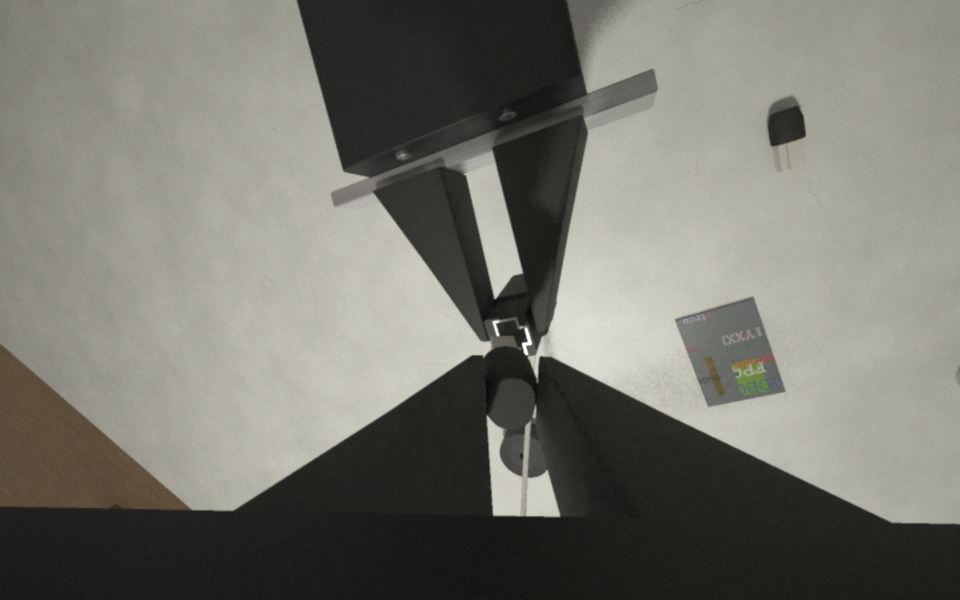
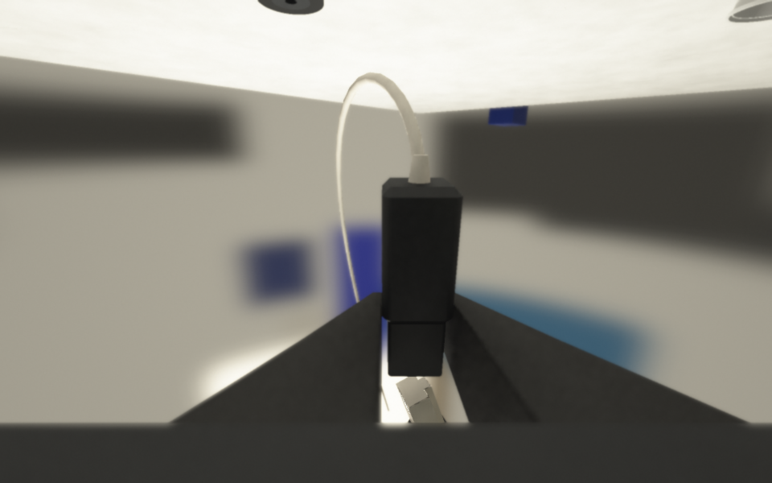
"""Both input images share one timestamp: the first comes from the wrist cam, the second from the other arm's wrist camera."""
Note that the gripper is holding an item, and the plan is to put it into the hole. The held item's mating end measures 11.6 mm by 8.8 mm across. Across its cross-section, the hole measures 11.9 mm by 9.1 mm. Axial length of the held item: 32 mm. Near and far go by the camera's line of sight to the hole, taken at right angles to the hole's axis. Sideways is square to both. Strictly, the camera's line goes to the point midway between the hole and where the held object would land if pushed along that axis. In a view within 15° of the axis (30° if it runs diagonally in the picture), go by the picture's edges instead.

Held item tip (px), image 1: (501, 354)
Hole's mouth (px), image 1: (510, 337)
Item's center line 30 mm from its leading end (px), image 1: (510, 399)
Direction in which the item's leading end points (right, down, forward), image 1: [0.00, -0.18, 0.98]
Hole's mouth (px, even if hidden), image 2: (412, 356)
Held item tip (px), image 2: (411, 389)
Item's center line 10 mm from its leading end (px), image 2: (421, 415)
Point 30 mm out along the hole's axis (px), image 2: (409, 434)
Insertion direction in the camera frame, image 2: [0.00, -0.95, -0.33]
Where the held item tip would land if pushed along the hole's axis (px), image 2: (412, 356)
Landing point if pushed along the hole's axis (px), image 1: (510, 337)

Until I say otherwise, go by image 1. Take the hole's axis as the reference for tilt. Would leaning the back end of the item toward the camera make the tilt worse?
Yes

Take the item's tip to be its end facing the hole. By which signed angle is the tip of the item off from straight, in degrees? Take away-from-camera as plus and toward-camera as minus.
+15.8°

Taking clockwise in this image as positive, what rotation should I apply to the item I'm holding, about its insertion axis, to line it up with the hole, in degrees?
-17.8°

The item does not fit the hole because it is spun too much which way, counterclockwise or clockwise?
clockwise

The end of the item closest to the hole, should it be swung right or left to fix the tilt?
It should be swung right.

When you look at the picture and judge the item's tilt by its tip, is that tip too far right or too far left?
The tip is too far left.
